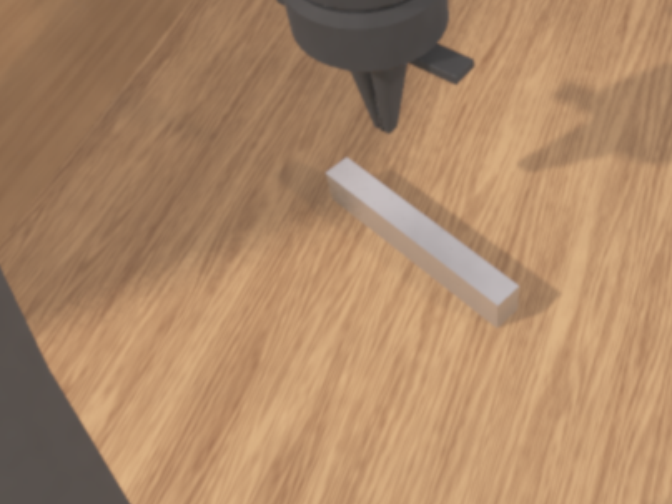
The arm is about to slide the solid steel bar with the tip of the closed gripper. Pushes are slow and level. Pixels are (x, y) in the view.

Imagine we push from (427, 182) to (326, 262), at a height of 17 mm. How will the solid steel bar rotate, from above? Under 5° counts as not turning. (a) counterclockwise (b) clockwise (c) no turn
a
